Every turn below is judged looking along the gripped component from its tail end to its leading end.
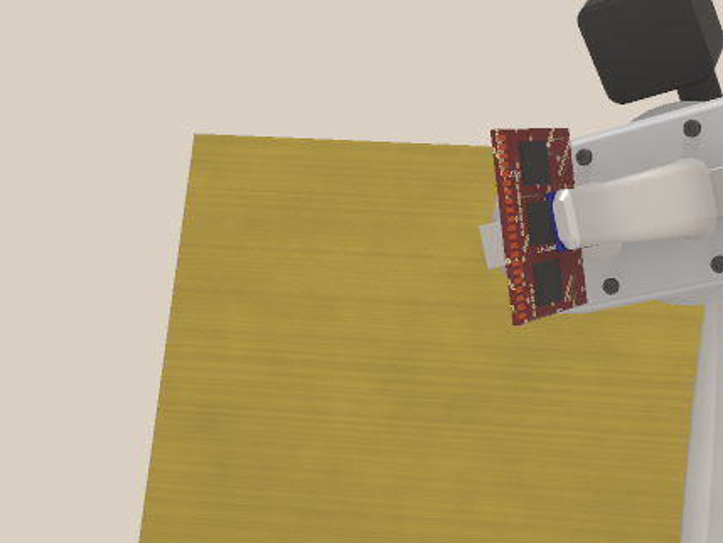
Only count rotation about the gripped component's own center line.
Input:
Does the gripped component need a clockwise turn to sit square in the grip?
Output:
yes
